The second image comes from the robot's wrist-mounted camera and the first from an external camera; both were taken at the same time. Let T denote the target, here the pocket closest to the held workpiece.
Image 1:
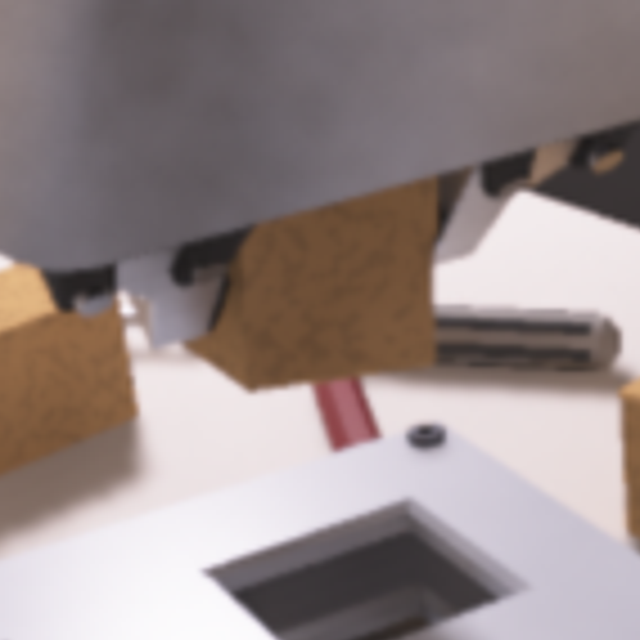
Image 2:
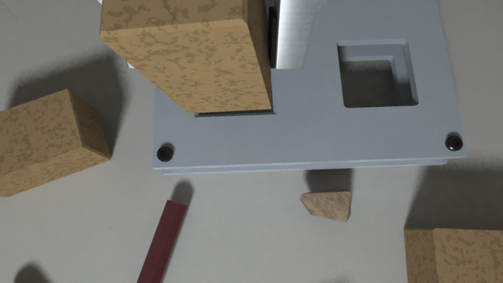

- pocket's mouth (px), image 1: (363,578)
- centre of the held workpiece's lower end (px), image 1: (299,354)
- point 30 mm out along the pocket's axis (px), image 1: (340,394)
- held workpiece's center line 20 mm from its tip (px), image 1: (297,219)
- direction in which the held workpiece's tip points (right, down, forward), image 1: [-0.05, 0.93, 0.35]
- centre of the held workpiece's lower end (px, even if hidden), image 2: (229,72)
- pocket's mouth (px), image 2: (234,77)
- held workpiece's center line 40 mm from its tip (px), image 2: (194,4)
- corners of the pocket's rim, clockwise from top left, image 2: (198,45), (269,43), (273,111), (197,113)
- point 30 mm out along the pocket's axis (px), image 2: (230,41)
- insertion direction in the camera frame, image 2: [0.01, 0.25, 0.97]
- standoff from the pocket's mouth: 32 mm
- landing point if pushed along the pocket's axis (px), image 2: (234,104)
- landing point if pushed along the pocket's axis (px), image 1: (324,544)
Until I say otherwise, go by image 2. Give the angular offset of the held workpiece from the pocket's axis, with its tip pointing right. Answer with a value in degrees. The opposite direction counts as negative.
8
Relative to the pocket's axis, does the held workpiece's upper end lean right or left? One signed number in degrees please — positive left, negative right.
8
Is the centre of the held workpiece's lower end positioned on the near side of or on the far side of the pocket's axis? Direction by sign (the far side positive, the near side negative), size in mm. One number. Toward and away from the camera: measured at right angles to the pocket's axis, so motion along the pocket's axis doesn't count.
-13
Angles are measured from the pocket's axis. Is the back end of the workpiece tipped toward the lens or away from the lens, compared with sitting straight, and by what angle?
Toward the lens, 2°
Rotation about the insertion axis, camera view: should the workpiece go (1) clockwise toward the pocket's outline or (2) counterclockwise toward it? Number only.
2
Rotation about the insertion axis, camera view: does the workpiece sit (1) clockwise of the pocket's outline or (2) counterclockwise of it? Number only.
1
